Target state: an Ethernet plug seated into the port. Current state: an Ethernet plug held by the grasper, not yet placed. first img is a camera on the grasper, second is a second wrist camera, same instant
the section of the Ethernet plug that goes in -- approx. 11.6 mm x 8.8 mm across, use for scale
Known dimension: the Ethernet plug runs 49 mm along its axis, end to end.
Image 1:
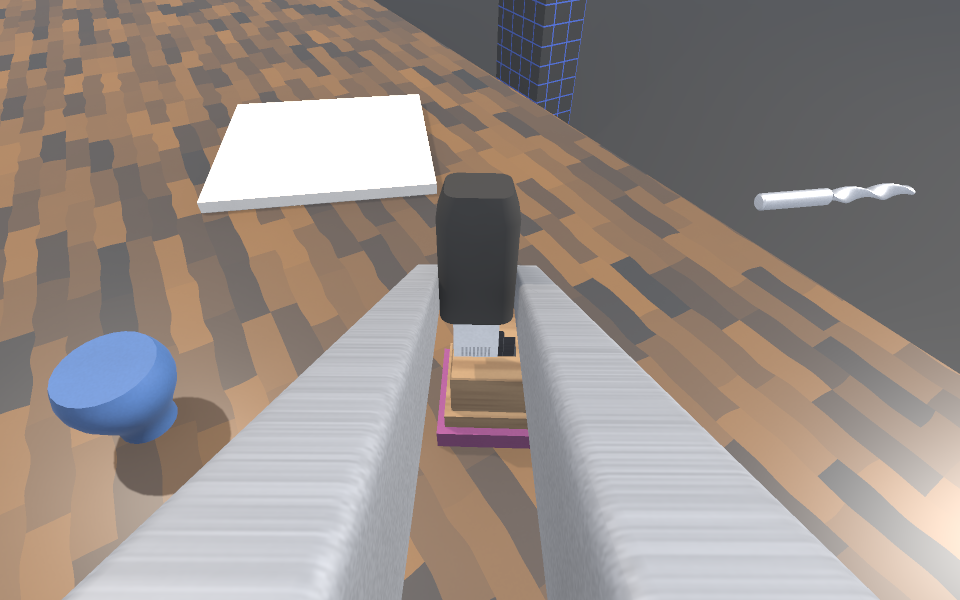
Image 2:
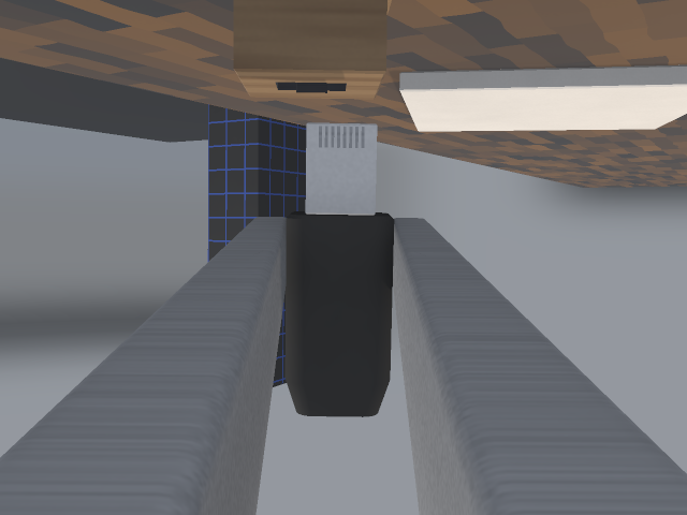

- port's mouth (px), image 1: (494, 346)
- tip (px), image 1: (475, 348)
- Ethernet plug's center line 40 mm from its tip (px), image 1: (478, 222)
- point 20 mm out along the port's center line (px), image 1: (497, 297)
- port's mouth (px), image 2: (311, 86)
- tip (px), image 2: (341, 124)
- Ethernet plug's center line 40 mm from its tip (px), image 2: (338, 356)
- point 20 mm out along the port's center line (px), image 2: (310, 199)
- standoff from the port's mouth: 7.6 mm
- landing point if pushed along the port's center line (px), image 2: (342, 78)
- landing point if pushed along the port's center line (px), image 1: (475, 365)
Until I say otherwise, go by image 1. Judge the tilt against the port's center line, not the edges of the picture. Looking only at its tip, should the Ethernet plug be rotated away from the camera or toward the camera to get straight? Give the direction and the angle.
Away from the camera, 4°
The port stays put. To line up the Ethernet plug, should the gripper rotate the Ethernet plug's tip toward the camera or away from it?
Rotate the tip 4° away from the camera.
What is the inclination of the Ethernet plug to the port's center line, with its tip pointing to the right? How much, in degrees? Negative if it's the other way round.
0
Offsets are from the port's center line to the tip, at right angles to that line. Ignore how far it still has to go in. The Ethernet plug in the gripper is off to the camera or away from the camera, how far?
To the camera, 7.2 mm.
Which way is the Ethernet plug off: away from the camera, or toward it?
toward
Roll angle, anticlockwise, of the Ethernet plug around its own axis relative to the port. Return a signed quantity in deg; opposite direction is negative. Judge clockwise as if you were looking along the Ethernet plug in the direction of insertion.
1
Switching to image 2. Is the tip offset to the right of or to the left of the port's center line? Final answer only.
right
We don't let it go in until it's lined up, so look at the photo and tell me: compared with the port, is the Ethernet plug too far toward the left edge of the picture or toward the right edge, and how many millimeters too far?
Toward the right edge, 5.3 mm
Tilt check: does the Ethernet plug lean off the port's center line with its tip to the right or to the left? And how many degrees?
0°
